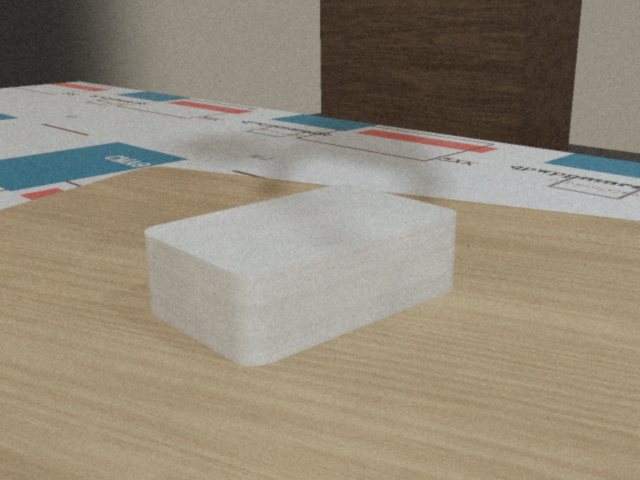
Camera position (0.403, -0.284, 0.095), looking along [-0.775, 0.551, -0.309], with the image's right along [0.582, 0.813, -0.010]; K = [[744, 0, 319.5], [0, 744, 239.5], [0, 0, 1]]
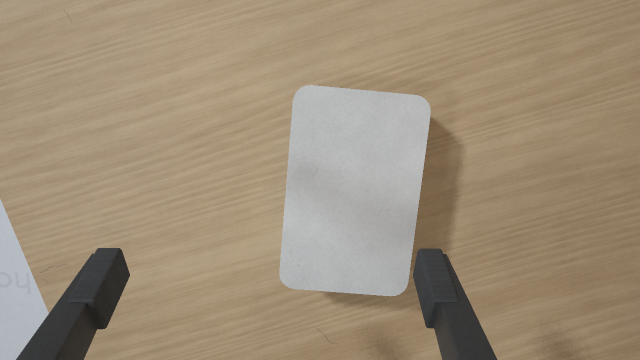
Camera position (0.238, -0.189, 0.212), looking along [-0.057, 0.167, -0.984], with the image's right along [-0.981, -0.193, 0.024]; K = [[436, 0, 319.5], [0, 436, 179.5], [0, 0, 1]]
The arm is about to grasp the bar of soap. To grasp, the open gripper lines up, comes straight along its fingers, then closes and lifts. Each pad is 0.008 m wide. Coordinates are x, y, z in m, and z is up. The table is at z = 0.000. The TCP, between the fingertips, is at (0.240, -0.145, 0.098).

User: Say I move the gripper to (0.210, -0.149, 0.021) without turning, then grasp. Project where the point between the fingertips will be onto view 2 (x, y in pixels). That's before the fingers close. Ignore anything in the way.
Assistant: (352, 202)

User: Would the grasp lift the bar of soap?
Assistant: Yes

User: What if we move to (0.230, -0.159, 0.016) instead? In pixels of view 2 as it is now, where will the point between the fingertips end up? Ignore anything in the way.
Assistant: (313, 171)

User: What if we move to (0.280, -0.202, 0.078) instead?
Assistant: (175, 31)
